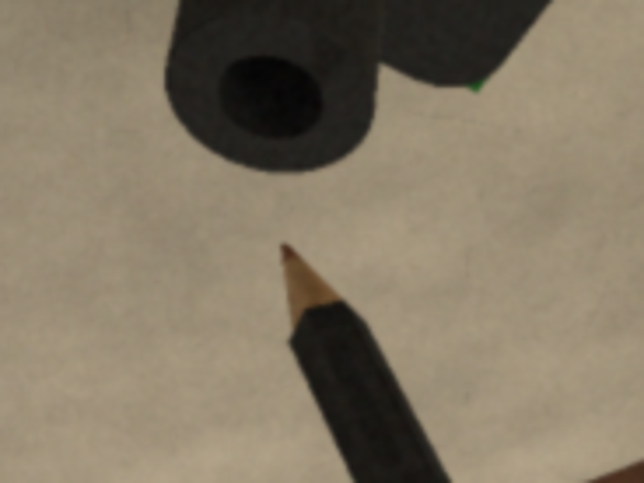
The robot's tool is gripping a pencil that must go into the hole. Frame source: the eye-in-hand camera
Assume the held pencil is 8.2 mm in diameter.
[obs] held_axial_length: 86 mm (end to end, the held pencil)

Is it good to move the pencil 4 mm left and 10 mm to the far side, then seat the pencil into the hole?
No. That move goes the wrong way. Tilt the pencil's back end 19° left and 16° to the far side, pivoting on its leading end. Shift the pencil 4 mm left and 10 mm to the near side. Then slide it straight in.
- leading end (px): [284, 245]
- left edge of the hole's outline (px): [216, 87]
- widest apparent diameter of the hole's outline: 109 px
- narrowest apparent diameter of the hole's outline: 81 px
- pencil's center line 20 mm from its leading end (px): [340, 358]
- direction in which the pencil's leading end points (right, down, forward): [-0.39, -0.67, 0.63]
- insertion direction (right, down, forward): [0.00, -0.84, 0.54]
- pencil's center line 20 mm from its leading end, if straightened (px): [264, 394]
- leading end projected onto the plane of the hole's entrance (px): [293, 174]
